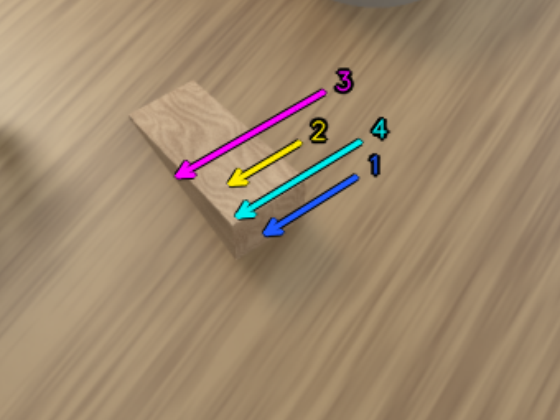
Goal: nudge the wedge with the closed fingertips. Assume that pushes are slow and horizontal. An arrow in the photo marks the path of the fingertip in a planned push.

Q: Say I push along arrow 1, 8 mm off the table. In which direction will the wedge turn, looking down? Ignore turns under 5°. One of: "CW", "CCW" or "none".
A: CW
